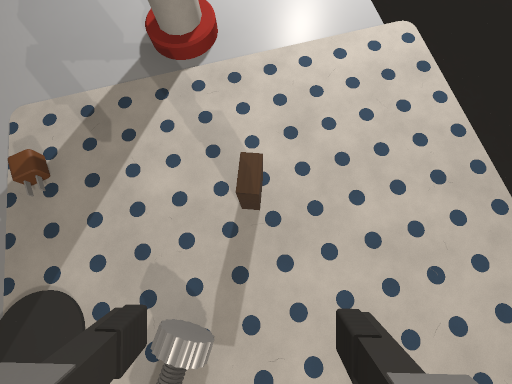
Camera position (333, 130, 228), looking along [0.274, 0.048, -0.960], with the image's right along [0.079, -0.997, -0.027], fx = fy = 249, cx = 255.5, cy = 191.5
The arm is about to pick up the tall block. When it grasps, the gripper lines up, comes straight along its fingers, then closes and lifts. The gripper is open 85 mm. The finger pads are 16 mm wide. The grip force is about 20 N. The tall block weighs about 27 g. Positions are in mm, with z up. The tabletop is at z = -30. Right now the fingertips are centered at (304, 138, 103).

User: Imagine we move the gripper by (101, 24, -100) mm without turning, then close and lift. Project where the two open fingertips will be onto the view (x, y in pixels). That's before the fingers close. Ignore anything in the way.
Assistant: (190, 181) and (279, 181)

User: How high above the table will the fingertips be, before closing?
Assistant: 34 mm

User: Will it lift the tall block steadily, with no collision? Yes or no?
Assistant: Yes

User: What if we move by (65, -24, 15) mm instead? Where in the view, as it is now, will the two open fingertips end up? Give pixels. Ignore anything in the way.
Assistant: (211, 182) and (398, 183)
